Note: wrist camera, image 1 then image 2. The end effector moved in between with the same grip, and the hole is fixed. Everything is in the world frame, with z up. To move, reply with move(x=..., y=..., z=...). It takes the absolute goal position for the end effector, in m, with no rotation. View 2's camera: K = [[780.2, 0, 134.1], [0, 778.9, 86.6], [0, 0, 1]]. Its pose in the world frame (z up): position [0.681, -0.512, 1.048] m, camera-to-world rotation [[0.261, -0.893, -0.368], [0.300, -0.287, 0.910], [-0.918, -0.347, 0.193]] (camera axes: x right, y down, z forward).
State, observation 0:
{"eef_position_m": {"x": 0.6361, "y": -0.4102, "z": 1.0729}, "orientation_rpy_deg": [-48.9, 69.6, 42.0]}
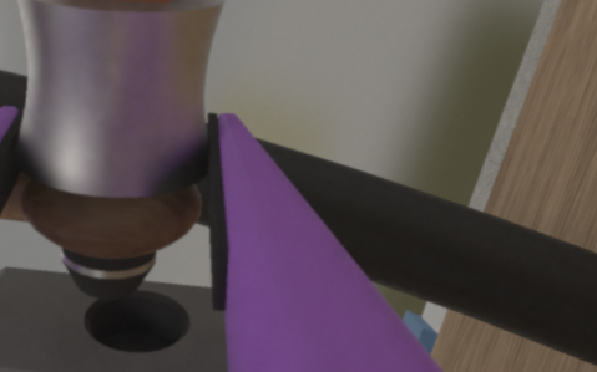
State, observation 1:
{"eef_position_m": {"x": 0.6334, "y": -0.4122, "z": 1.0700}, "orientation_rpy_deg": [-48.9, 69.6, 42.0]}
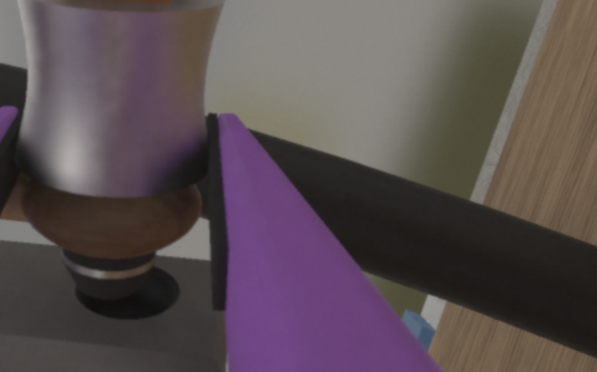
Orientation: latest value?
[-48.9, 69.6, 42.0]
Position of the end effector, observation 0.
{"x": 0.6361, "y": -0.4102, "z": 1.0729}
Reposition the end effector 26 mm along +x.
move(x=0.6594, y=-0.4122, z=1.0700)
